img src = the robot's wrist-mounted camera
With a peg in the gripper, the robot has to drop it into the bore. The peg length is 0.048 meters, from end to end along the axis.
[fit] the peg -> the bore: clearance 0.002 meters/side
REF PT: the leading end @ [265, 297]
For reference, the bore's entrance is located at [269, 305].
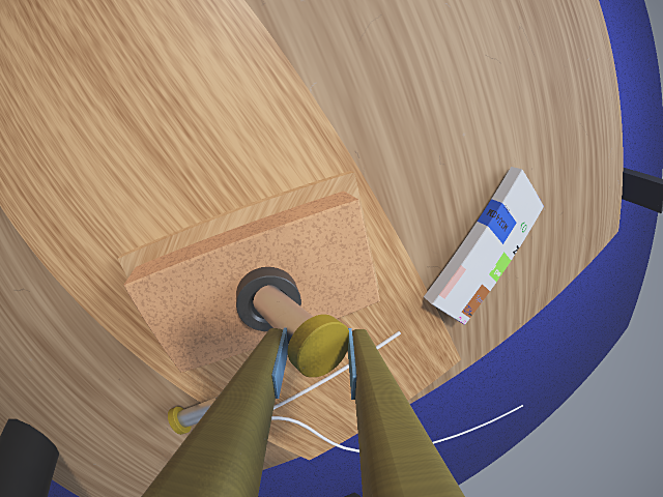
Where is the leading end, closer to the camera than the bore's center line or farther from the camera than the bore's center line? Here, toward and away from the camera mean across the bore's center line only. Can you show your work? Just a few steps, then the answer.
Leading end at [265, 297], bore at [269, 305]
Gap along the axis ≈ 4.2 mm
Pushed straight in, it lands at [264, 293]
Its miss has a component of 12.8 px closer to the camera
Scale that way ≈ 1.74 px/mm
Offset = 12.8 / 1.74 = 7.4 mm
Answer: closer
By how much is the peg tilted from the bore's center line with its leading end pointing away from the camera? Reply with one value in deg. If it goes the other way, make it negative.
0
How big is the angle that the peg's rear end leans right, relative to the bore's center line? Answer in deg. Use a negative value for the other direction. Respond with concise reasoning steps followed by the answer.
Leading end at [265, 297]
30 mm back along its center line: [298, 328]
If it were straight, that would be at [273, 336]
The difference has a component of 26.6 px right
At about 2.53 px/mm, that's 26.6 / 2.53 = 10.5 mm
Its rear end leans asin(10.5 / 30) = 20° that way, so its leading end points left
Answer: +20
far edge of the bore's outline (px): [272, 320]
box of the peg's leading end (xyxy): [255, 287, 275, 307]
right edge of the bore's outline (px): [287, 302]
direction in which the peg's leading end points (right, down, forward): [-0.60, -0.27, 0.75]
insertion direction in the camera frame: [-0.29, -0.36, 0.89]
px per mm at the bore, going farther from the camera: 1.7
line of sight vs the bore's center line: 32 degrees
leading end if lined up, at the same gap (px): [270, 310]
